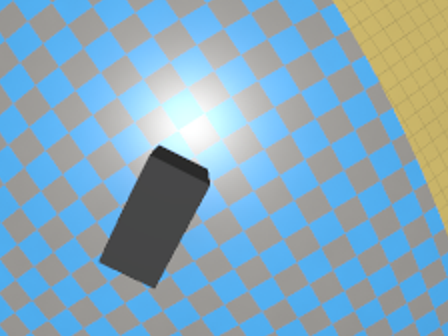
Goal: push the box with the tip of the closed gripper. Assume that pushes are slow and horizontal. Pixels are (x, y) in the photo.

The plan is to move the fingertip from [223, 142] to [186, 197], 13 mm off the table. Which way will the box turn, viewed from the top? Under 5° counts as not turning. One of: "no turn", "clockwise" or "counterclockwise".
clockwise

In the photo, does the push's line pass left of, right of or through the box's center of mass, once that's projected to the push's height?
Right of it

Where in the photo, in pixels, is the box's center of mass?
[156, 211]

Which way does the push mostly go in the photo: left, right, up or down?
down
